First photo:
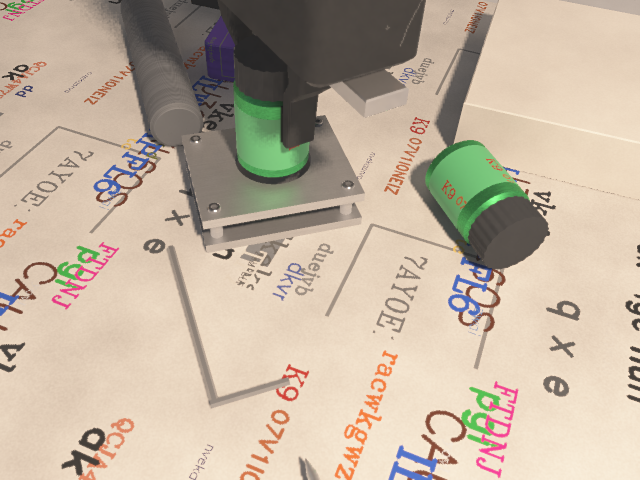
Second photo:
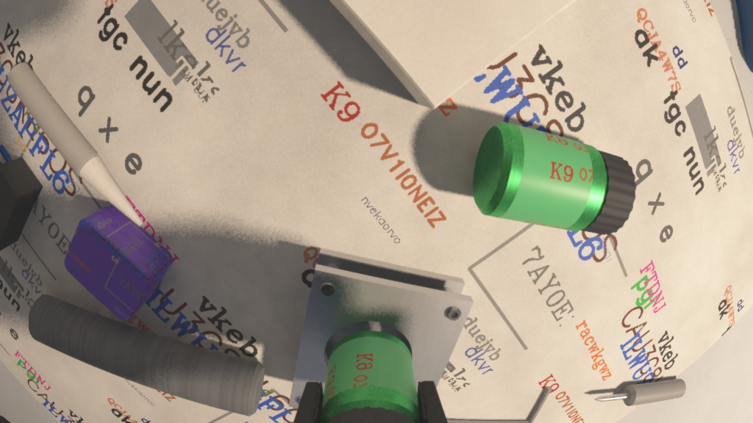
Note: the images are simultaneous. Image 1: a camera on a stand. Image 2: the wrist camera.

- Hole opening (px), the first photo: (273, 159)
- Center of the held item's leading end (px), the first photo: (273, 157)
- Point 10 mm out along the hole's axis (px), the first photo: (273, 140)
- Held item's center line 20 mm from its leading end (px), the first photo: (272, 118)
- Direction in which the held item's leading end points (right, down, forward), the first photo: [-0.05, 0.69, 0.72]
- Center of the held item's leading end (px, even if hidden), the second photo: (370, 360)
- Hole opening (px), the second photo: (368, 356)
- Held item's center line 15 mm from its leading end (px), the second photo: (370, 388)
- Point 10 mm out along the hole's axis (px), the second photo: (368, 374)
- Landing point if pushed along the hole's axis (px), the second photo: (370, 358)
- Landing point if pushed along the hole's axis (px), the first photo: (273, 160)
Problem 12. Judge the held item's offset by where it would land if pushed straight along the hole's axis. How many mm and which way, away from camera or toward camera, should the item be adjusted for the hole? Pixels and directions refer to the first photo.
0.9 mm away from the camera.
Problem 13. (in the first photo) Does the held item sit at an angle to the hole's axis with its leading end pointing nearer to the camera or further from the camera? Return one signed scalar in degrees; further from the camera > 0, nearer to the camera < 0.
-0.5
